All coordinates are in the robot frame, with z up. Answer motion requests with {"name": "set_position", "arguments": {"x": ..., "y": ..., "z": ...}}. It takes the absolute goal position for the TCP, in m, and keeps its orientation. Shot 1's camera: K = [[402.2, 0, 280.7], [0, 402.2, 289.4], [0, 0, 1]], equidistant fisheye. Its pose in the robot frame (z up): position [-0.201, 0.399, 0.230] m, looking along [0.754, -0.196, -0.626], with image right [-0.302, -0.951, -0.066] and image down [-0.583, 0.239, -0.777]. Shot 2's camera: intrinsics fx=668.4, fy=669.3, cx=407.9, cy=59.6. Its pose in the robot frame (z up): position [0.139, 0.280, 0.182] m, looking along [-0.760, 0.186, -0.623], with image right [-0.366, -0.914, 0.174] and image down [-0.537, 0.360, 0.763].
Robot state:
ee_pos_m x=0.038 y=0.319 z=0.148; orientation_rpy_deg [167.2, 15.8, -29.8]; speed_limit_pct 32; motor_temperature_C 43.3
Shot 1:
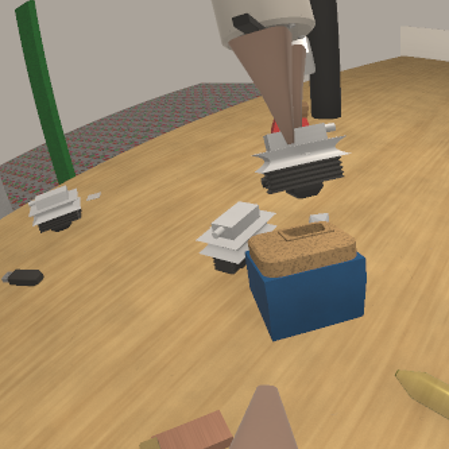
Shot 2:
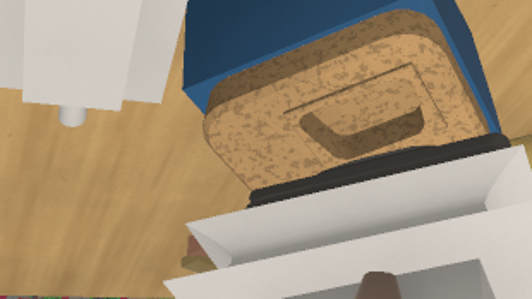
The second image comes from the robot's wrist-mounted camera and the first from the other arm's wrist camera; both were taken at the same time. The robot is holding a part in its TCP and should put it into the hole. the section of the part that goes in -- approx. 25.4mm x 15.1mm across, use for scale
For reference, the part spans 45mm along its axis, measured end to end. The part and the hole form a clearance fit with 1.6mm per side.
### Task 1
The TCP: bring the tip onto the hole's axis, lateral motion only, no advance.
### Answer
{"name": "set_position", "arguments": {"x": 0.033, "y": 0.325, "z": 0.149}}
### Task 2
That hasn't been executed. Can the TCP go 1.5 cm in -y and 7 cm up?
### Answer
{"name": "set_position", "arguments": {"x": 0.038, "y": 0.304, "z": 0.218}}
